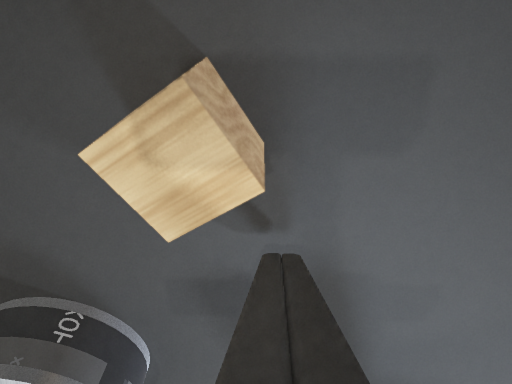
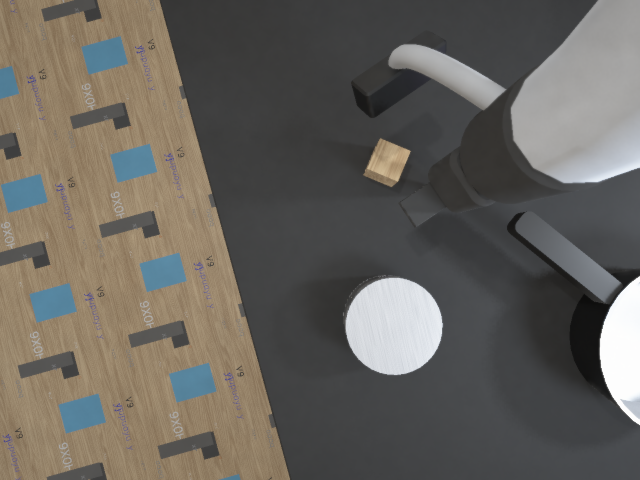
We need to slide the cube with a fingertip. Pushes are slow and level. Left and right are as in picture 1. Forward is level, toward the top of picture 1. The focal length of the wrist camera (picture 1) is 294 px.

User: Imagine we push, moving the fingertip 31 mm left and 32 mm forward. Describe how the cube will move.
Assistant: It slides, and turns clockwise by about 25° (seen from above).

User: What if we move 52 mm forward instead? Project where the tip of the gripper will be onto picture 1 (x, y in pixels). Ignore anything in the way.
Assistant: (289, 122)
